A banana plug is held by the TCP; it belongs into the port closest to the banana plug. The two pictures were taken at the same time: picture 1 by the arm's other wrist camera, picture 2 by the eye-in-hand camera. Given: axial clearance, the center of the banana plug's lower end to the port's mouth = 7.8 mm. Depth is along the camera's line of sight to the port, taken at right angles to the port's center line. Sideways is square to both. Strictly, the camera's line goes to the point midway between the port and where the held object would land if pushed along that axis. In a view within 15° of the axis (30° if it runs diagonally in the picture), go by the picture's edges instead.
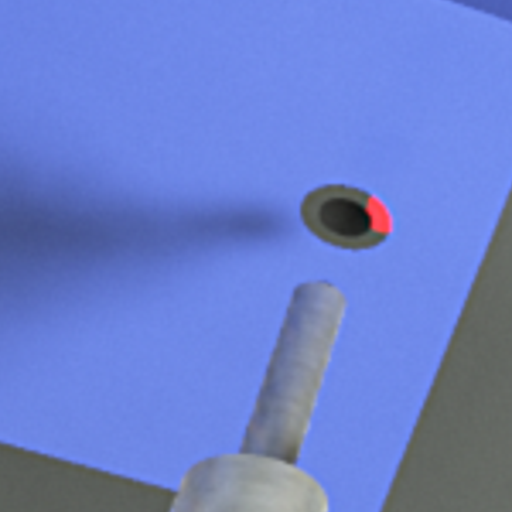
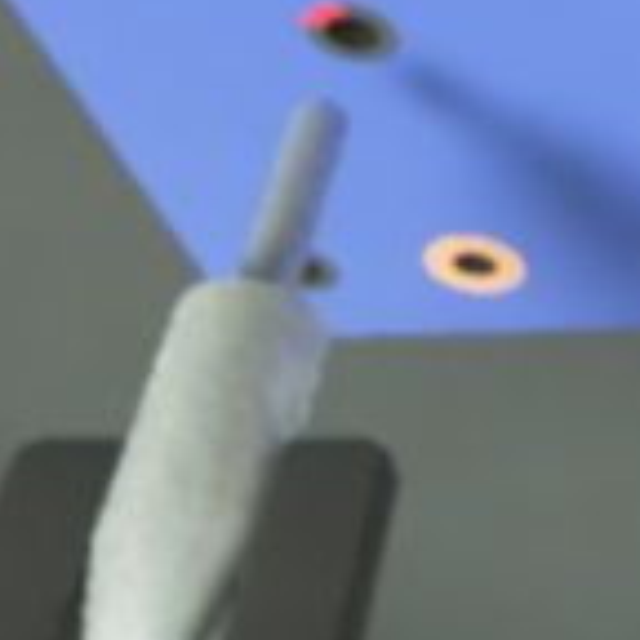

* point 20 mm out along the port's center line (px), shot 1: (263, 416)
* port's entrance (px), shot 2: (352, 33)
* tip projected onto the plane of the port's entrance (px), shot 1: (350, 220)
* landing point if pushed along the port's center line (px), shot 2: (352, 29)
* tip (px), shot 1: (321, 292)
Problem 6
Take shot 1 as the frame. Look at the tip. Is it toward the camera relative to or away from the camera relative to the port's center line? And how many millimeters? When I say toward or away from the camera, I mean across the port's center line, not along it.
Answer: 0 mm
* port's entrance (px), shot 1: (345, 217)
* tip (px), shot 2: (324, 112)
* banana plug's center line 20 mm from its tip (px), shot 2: (246, 348)
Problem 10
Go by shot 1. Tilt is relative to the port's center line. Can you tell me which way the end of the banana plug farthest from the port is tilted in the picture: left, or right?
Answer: Right
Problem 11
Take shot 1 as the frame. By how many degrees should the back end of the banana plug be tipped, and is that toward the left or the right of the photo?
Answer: 3°, toward the left.
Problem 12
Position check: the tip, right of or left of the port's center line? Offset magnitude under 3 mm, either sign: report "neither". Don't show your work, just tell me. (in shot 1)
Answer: neither
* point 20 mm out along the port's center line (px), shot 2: (274, 260)
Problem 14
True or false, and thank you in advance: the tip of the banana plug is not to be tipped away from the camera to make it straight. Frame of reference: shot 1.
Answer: False
